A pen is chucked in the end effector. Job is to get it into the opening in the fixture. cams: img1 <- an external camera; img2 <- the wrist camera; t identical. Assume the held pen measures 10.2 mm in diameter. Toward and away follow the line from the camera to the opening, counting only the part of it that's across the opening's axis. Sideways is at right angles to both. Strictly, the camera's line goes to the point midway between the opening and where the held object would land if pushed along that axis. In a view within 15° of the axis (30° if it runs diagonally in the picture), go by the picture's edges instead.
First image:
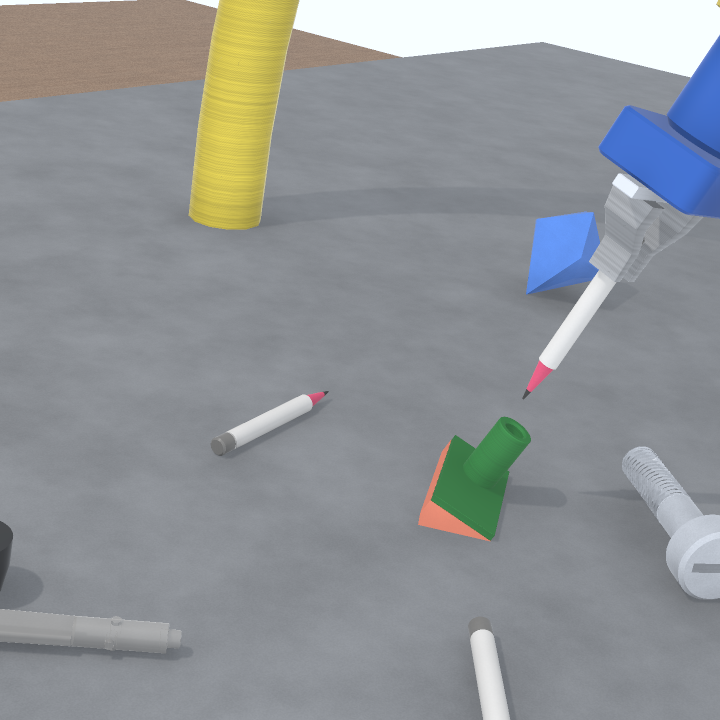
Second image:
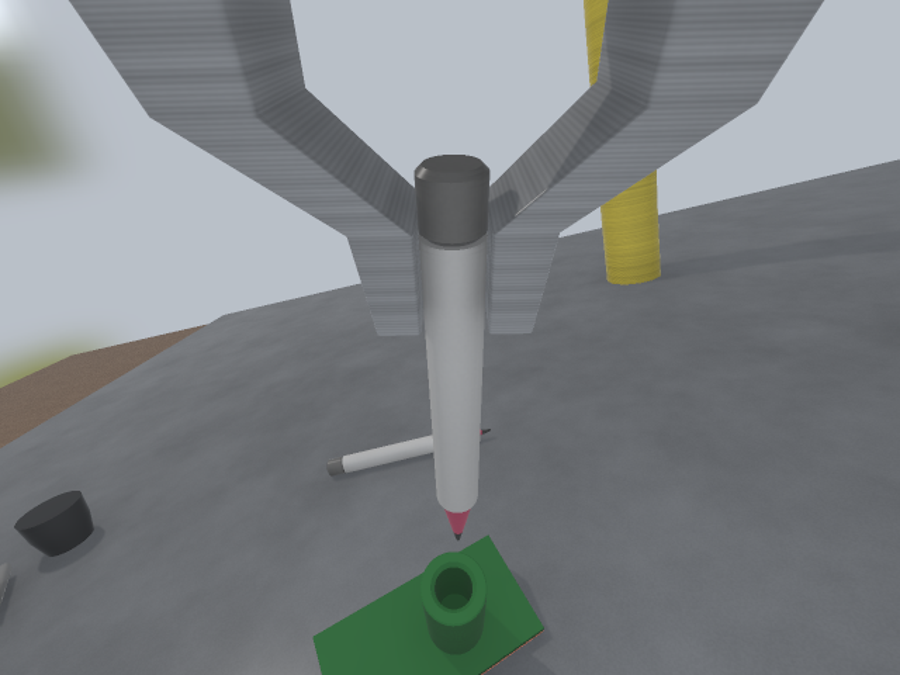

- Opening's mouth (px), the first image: (515, 429)
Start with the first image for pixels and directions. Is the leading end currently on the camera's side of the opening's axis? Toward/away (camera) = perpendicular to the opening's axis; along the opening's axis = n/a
No
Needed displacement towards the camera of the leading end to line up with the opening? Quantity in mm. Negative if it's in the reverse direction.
3.9
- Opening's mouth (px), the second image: (453, 586)
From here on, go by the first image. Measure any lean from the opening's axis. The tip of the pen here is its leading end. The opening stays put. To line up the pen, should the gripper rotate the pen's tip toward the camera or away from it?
Rotate the tip 1.5° away from the camera.
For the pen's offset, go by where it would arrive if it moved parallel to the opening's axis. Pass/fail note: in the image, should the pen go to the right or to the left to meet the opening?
To the right
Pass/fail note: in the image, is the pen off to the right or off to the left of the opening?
Off to the left
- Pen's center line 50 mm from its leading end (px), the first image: (577, 320)
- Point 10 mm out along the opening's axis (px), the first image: (526, 415)
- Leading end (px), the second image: (458, 538)
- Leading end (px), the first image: (523, 398)
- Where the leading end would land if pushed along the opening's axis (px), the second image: (458, 558)
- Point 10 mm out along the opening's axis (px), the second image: (452, 573)
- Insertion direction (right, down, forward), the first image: [-0.52, 0.74, 0.42]
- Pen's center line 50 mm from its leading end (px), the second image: (456, 421)
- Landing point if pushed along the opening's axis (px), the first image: (507, 418)
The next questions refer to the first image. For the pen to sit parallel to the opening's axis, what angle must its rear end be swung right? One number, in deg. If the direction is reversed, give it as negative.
3.6
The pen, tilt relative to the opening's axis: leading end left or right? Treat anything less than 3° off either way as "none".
Right
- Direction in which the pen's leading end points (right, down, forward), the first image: [-0.48, 0.79, 0.39]
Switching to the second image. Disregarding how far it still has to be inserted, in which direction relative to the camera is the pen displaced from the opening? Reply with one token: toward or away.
away
